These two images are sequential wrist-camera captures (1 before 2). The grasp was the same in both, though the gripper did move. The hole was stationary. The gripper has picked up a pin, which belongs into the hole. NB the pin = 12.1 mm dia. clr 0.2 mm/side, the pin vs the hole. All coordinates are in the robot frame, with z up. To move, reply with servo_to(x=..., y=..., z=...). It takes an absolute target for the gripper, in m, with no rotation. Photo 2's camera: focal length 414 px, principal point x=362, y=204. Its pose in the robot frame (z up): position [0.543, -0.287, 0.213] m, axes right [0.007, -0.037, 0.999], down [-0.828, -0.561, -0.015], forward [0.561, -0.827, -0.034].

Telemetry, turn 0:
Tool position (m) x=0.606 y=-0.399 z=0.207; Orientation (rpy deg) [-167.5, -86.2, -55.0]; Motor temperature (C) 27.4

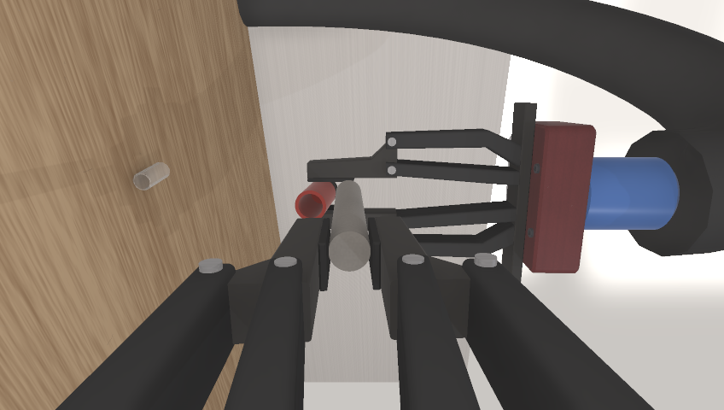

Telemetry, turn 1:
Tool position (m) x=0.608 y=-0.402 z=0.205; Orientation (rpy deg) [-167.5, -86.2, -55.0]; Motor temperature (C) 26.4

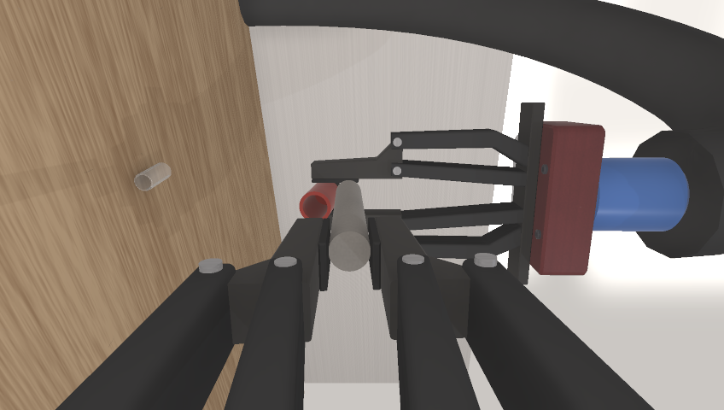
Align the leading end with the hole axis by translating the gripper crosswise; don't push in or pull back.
servo_to(x=0.604, y=-0.408, z=0.188)
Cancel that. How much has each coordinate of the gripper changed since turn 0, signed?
x=0.002 y=-0.003 z=-0.002
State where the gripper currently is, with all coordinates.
x=0.608 y=-0.402 z=0.205
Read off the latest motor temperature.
26.4 C
